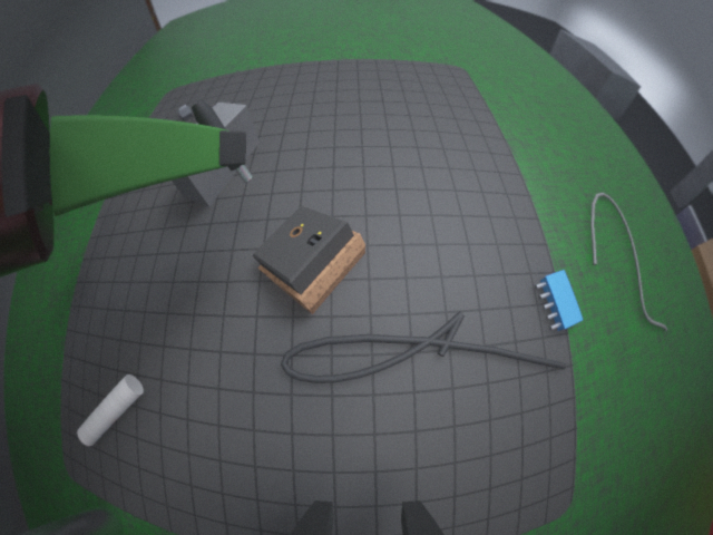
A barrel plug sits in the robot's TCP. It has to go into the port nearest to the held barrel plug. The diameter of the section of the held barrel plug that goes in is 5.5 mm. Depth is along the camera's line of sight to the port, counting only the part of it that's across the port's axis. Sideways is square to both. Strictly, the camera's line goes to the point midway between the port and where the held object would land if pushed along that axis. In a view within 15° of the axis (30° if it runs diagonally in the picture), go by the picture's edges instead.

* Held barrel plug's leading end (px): (248, 180)
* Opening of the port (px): (296, 231)
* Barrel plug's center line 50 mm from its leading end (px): (197, 104)
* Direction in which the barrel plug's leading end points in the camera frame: [0.33, 0.59, 0.74]
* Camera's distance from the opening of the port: 17.8 cm
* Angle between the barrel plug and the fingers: 52°
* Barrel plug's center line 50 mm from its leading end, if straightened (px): (197, 104)
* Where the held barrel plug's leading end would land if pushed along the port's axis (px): (288, 236)
